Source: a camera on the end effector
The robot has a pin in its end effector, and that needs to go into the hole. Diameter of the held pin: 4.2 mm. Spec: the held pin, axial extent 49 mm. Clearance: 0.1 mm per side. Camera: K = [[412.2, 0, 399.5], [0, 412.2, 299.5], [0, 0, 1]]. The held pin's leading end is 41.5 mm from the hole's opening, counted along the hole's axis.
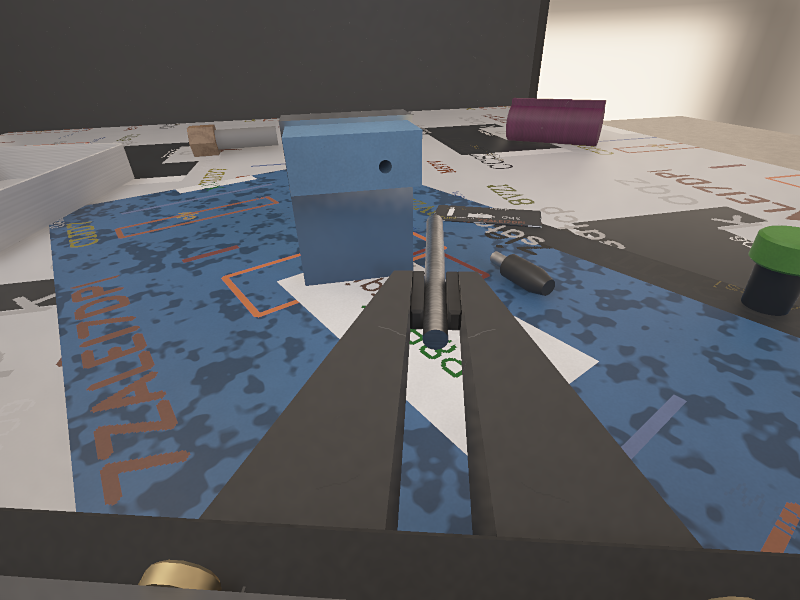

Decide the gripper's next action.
Tilt the pin's rear end 15° to the right and 2° toward the top of the picture, pivoting on its tip. Shift the pin 6 mm to the left and 5 mm toward the top of the picture. Then push it straight in.
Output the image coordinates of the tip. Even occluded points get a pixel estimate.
(434, 222)
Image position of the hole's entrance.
(385, 166)
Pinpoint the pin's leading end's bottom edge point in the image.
(434, 229)
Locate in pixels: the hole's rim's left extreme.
(378, 167)
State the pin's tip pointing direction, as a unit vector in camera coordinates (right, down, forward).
[0.07, -0.55, 0.83]
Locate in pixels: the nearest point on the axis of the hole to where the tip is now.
(412, 205)
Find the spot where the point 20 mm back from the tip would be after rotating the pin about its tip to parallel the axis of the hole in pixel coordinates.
(458, 253)
